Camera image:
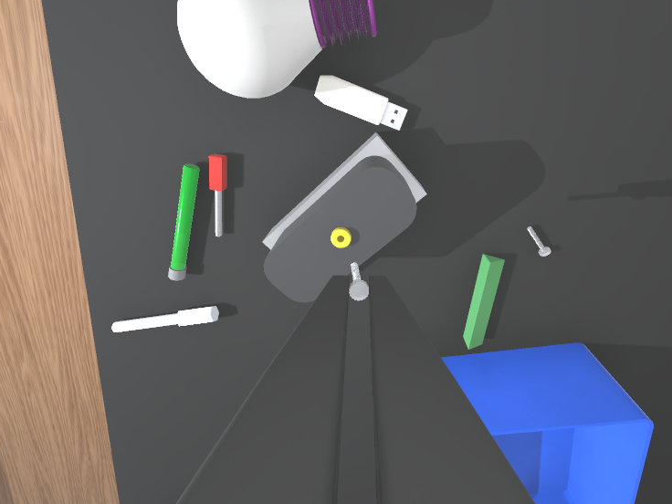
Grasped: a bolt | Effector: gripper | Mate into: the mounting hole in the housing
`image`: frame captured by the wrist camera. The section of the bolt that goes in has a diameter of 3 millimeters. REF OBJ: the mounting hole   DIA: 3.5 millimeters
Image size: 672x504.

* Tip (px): (354, 265)
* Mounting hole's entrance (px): (340, 239)
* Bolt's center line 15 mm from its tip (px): (357, 281)
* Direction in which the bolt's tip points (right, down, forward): [-0.09, -0.30, 0.95]
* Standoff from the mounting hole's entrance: 24.8 mm
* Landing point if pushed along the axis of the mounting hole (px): (356, 241)
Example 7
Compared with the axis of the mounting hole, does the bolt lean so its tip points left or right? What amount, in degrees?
Left, 6°
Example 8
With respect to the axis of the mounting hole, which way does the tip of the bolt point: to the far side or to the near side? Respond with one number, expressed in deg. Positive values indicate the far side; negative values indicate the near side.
6
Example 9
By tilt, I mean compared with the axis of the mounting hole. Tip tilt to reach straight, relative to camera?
6° toward the camera.
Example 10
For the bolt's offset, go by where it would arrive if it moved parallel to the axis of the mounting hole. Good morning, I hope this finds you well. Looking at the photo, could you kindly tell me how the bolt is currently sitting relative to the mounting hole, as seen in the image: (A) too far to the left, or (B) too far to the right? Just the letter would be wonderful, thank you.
B
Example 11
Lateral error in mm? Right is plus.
7.4 mm
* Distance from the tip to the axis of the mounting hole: 7.4 mm
